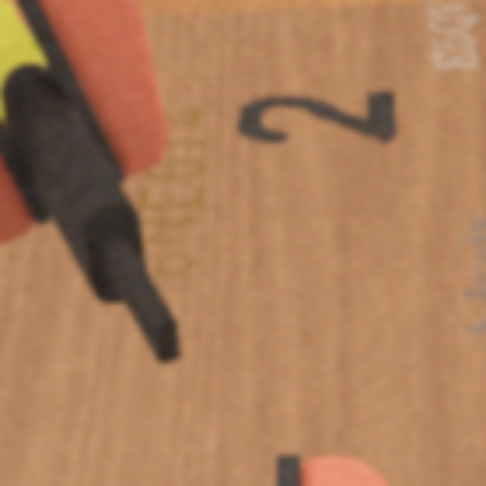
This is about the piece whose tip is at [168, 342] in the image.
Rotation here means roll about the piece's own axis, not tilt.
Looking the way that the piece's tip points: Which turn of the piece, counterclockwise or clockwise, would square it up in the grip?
Clockwise

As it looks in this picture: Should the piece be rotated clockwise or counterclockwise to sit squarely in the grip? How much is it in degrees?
Counterclockwise, 14°
